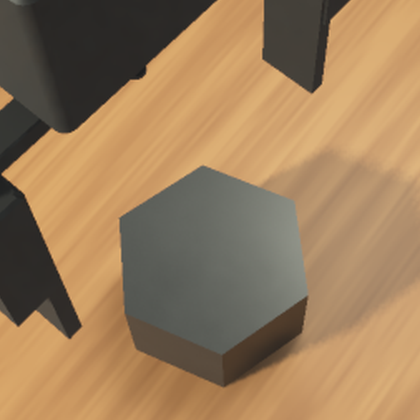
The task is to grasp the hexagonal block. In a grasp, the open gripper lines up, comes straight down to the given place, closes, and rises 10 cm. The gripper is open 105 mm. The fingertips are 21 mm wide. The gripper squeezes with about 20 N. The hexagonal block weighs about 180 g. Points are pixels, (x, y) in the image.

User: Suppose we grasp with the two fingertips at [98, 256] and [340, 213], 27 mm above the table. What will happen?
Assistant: It's held firmly, and lifts cleanly.
